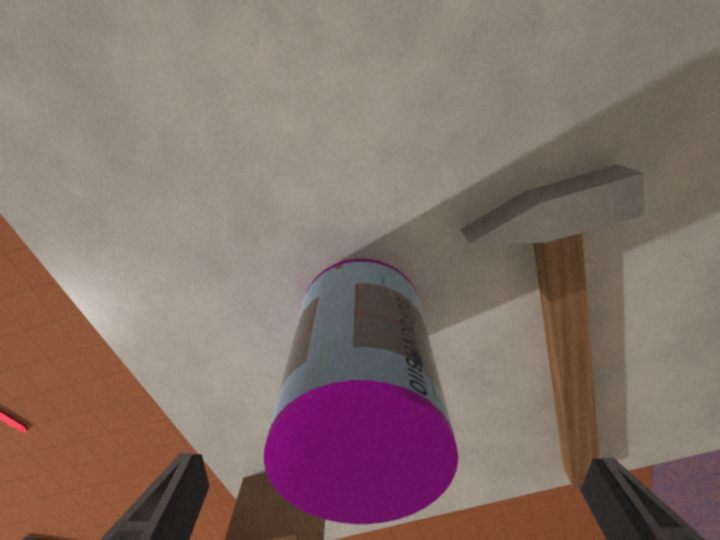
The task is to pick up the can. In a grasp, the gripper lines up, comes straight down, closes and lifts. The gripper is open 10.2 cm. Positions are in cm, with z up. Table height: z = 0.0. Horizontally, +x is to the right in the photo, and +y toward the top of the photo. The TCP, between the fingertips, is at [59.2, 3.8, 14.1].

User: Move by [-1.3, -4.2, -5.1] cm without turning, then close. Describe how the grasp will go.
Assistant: It's held firmly, and lifts cleanly.

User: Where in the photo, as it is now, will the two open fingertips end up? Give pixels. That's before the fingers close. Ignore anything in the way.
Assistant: [235, 430] and [470, 432]
